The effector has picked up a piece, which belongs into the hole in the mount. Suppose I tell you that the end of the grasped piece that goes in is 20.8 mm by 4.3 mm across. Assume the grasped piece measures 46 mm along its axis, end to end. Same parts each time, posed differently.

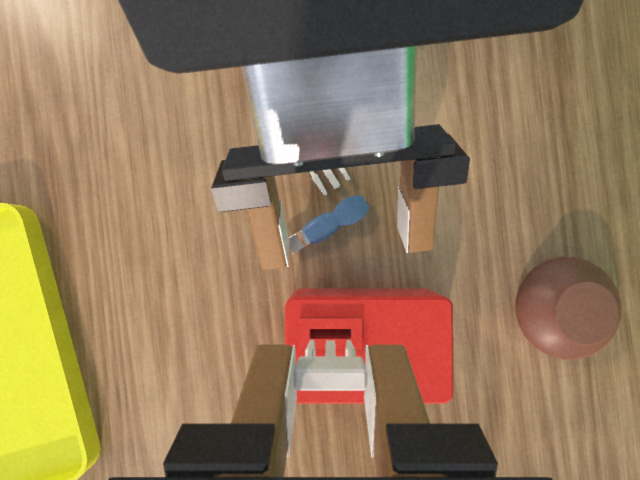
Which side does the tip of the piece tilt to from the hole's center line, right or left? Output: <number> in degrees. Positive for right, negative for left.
0
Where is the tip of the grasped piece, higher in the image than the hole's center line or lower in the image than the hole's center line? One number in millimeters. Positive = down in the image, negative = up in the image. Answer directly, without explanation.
0.0
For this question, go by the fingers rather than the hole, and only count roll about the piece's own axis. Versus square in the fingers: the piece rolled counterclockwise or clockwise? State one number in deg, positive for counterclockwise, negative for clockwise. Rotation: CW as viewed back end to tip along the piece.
0
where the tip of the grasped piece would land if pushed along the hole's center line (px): (330, 333)
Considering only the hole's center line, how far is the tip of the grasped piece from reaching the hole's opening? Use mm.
Can't tell exactly from nearly end-on: roughly 9 to 30 mm. A side view would help.

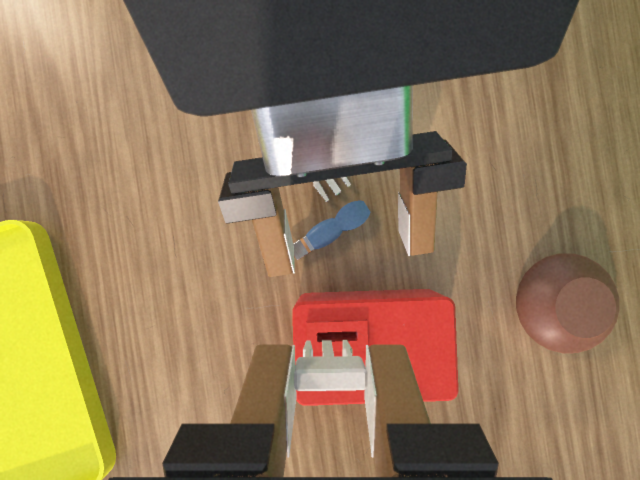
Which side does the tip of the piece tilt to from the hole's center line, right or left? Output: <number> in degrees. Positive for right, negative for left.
-2
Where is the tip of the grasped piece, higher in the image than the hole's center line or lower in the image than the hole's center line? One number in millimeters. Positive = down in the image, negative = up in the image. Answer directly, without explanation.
-3.0
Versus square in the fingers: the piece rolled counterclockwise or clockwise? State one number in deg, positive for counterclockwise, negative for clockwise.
0
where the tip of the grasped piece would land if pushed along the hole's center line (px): (327, 331)
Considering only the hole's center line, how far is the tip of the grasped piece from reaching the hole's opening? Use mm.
Can't tell exactly from nearly end-on: roughly 15 to 36 mm. A side view would help.

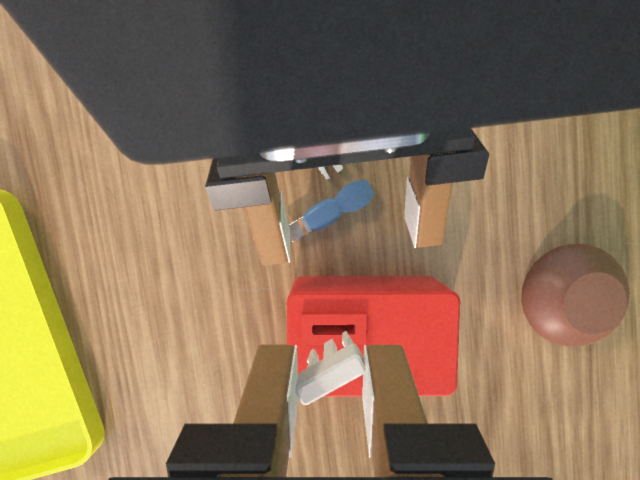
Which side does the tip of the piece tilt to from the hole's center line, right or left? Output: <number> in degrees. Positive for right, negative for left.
0
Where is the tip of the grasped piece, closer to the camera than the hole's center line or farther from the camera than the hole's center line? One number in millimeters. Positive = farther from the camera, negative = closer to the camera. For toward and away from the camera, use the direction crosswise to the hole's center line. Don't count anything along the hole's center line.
+1.2
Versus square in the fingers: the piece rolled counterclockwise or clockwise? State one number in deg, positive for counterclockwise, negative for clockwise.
+29
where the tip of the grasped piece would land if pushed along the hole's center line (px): (330, 332)
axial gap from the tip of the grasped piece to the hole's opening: 16.1 mm

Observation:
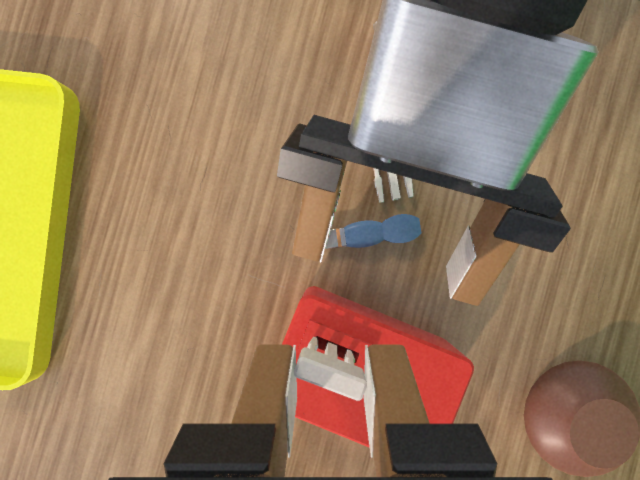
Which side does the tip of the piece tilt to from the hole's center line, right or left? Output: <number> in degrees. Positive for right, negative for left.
0
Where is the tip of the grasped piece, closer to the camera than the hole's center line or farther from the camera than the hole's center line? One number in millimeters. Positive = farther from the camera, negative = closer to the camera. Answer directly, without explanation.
-0.8
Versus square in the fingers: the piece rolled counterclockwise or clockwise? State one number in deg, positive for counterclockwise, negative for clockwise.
-20
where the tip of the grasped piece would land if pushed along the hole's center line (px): (330, 347)
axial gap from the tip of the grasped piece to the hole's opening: 0.4 mm

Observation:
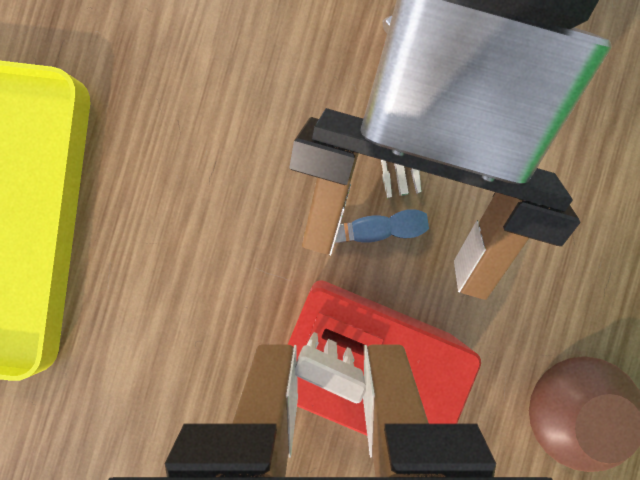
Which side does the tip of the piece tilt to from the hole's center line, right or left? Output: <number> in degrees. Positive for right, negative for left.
0
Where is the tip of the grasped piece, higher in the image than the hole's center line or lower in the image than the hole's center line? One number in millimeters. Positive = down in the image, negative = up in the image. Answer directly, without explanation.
+0.8
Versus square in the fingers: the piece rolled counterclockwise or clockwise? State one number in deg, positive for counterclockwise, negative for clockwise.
-24
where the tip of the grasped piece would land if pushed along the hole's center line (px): (330, 343)
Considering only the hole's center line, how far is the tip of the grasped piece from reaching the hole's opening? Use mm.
Can't tell exactly from nearly end-on: roughly 0 to 10 mm. A side view would help.
